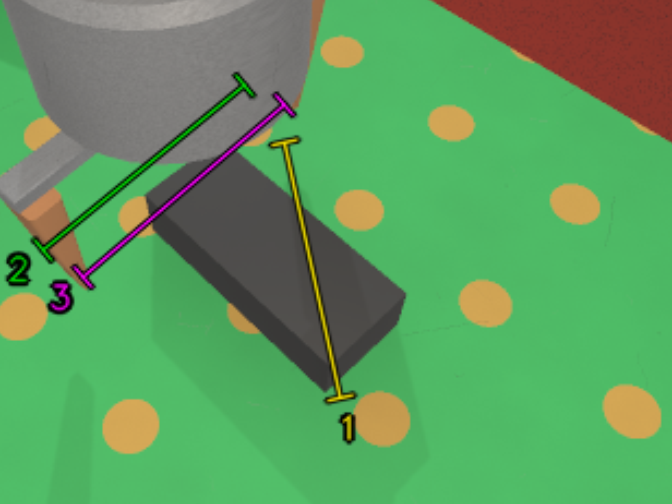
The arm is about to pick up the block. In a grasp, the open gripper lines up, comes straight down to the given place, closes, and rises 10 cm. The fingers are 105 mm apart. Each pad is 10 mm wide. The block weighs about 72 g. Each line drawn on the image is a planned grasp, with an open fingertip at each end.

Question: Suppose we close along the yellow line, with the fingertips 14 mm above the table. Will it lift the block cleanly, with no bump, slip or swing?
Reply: Yes.
